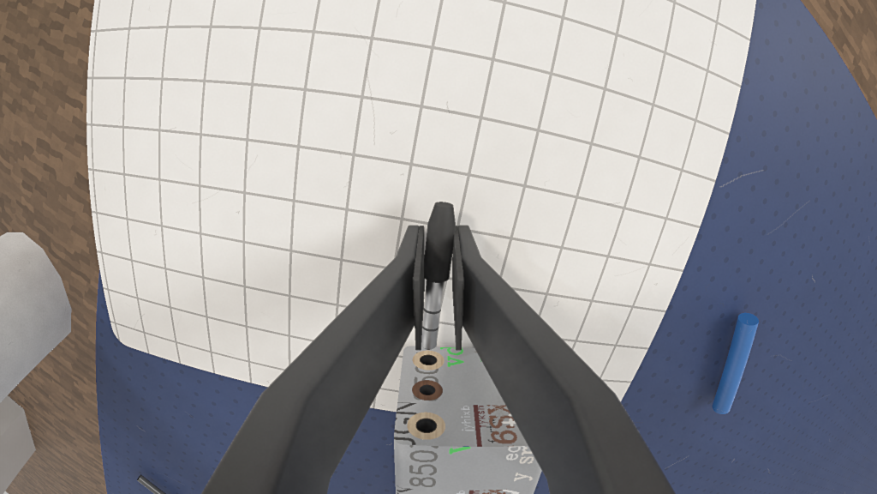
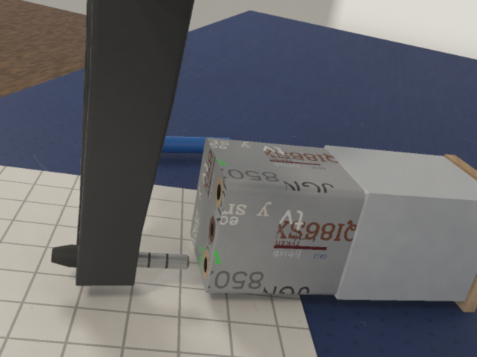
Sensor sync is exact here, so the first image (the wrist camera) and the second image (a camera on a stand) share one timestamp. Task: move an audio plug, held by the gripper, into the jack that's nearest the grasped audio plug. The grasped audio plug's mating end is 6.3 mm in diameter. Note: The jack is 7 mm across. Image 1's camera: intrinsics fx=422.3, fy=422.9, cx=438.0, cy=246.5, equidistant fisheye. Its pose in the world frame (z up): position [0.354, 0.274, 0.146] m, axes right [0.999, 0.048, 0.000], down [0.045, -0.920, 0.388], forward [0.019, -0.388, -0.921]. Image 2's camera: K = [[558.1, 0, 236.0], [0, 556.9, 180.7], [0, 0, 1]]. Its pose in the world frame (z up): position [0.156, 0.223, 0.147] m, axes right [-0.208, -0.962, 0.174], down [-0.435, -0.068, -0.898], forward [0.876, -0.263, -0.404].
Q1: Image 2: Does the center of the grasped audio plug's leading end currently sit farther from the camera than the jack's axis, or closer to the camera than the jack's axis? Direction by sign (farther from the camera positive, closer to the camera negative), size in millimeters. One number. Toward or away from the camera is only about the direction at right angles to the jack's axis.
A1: -1.0

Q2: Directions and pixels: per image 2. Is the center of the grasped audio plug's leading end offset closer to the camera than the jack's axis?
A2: yes

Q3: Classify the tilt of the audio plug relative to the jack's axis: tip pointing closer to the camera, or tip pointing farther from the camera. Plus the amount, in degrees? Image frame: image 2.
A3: closer, 3 deg

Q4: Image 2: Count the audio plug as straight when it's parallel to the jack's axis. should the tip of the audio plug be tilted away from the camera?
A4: yes
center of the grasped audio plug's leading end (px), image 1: (428, 346)
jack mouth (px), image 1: (428, 360)
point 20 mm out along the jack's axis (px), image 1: (430, 317)
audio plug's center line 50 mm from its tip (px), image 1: (442, 221)
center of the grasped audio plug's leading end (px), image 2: (188, 262)
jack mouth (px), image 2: (205, 264)
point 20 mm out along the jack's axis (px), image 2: (159, 263)
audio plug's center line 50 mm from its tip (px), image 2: (67, 255)
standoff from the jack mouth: 7.7 mm
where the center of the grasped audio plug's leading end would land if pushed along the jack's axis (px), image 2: (206, 262)
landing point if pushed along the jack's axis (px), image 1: (427, 362)
